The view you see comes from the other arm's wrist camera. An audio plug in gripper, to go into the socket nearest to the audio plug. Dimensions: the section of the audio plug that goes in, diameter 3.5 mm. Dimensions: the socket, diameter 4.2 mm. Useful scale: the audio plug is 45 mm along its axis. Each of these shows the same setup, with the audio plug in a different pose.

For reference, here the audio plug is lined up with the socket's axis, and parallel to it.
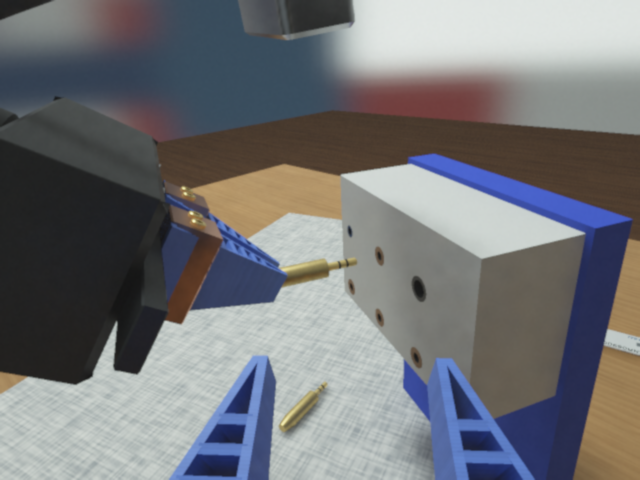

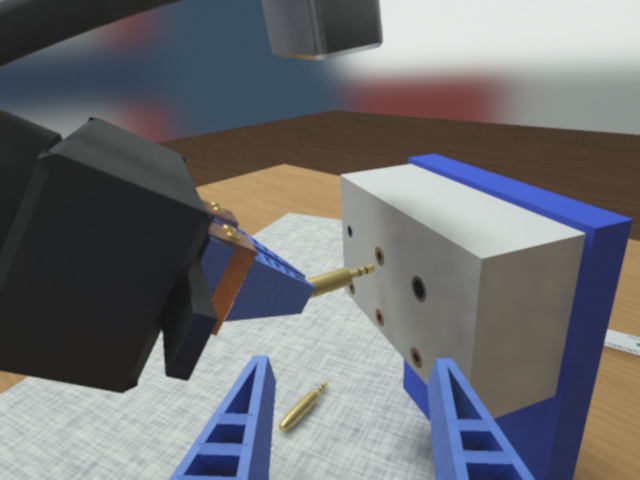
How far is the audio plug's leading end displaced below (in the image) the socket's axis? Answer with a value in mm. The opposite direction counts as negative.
+4
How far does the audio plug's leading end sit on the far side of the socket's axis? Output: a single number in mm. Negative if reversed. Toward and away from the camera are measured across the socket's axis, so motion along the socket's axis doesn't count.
+6

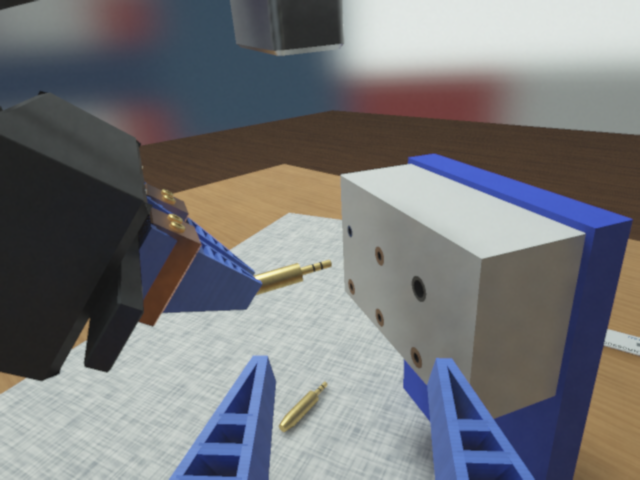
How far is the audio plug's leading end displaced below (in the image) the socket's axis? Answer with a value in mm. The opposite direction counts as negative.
-2
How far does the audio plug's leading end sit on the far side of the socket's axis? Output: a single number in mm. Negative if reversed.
+2

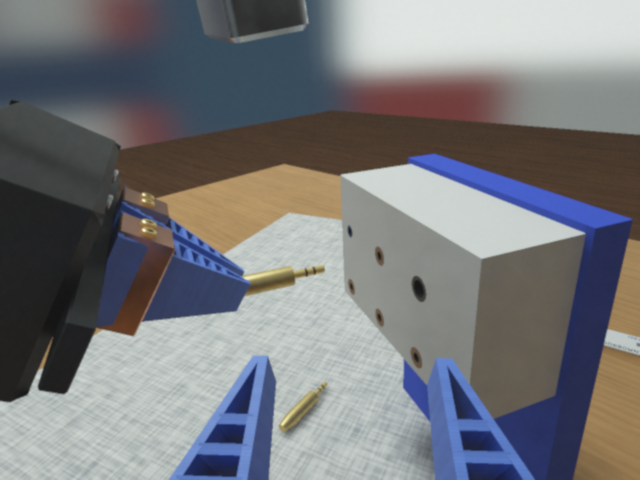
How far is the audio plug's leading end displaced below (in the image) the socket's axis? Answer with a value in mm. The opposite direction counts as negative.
0
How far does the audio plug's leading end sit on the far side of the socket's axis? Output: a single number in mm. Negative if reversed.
0

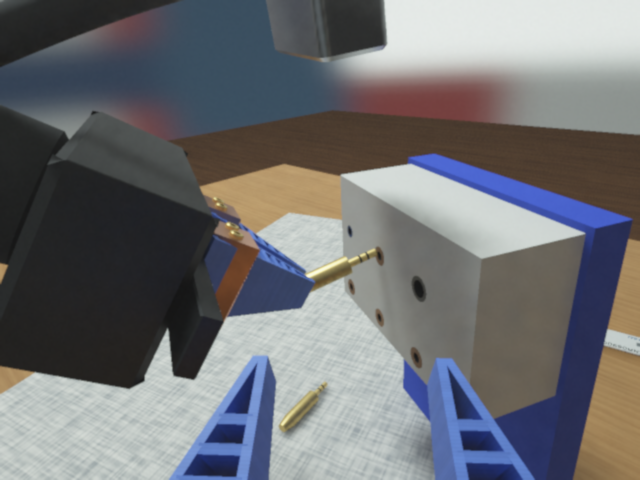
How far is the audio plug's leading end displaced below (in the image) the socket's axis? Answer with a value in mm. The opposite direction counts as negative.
-2
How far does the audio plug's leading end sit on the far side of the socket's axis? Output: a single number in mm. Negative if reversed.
0

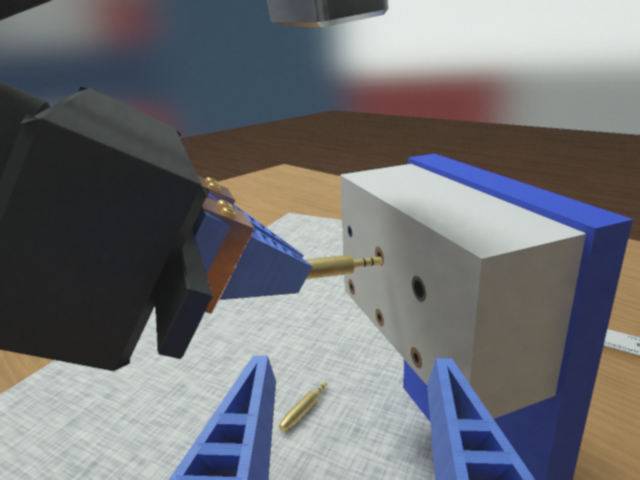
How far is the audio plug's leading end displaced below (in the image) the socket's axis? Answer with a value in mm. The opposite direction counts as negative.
+2
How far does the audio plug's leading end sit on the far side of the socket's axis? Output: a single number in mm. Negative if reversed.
-4

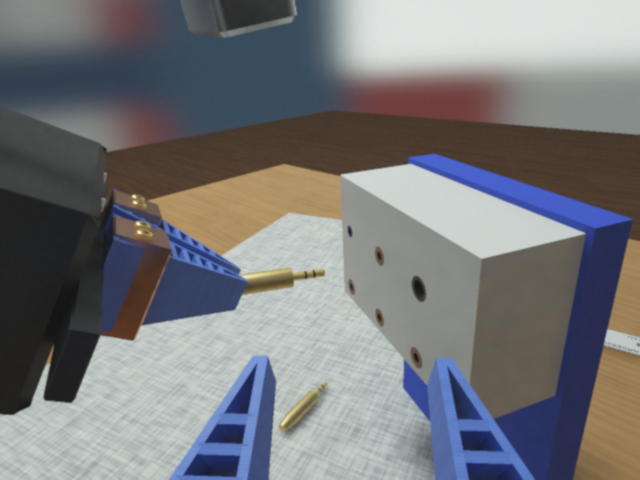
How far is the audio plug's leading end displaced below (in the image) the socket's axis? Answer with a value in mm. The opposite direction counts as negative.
+2
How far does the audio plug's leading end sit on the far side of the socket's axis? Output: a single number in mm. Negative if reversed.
-3

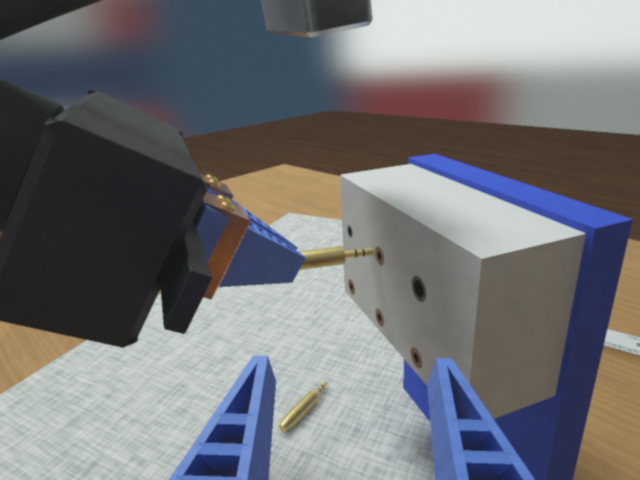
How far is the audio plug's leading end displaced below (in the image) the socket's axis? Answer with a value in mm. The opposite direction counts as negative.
-3
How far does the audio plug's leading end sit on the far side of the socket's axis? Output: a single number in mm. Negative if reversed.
+5
